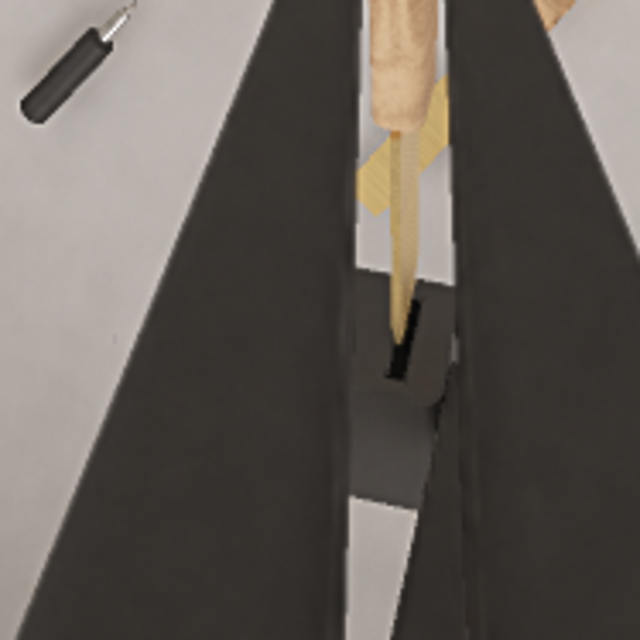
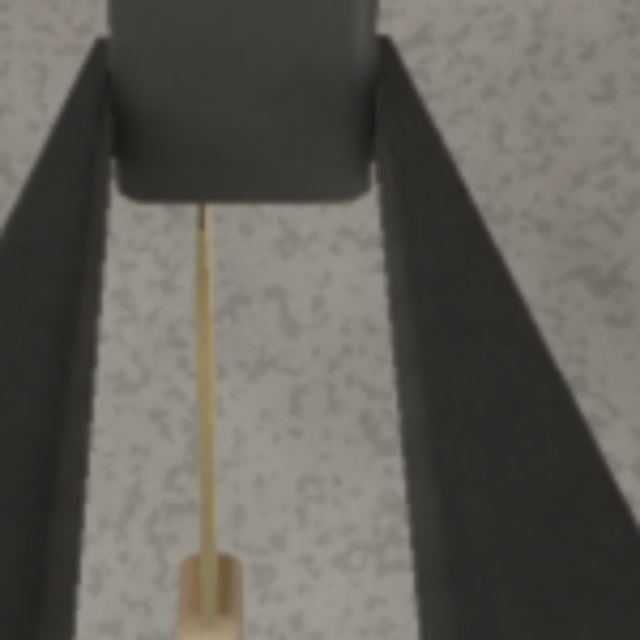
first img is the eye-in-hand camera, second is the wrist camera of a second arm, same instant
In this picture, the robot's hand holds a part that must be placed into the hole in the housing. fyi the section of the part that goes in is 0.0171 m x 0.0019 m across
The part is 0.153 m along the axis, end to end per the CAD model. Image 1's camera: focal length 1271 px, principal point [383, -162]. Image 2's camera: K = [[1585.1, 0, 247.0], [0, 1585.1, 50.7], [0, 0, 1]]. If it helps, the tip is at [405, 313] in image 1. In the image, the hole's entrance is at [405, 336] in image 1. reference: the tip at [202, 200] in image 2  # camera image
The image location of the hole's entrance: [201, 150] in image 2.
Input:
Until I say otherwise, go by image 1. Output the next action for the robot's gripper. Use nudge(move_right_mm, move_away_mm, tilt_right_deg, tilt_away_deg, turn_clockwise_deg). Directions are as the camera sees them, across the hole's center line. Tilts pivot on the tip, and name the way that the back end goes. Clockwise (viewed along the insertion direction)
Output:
nudge(-0.2, -0.6, 0, 0, 0)
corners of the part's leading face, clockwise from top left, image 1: [410, 283], [414, 283], [401, 344], [396, 343]
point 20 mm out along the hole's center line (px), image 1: [404, 281]
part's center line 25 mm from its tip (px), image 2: [205, 358]
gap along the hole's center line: 7.8 mm
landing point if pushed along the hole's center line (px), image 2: [201, 147]
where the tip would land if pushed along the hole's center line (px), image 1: [405, 334]

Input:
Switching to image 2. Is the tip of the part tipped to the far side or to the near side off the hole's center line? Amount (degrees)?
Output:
0°
